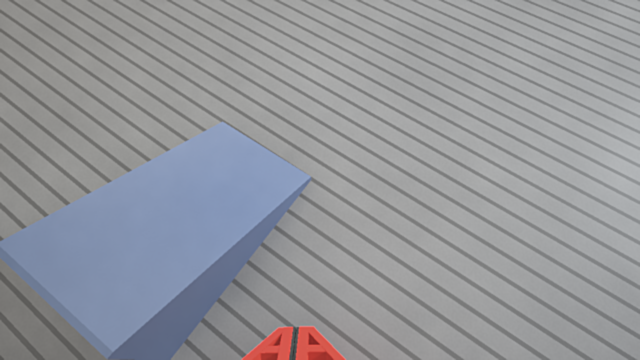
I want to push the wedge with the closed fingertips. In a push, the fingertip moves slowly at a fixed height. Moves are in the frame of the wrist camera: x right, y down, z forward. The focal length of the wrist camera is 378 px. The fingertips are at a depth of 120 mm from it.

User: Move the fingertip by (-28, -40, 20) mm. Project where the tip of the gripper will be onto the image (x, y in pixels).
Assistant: (224, 210)

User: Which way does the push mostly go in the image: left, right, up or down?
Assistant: up

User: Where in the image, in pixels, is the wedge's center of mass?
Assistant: (165, 240)

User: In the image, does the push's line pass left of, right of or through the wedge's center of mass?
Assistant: Right of it

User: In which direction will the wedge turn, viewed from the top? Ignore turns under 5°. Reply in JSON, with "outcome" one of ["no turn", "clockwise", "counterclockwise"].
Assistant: {"outcome": "counterclockwise"}
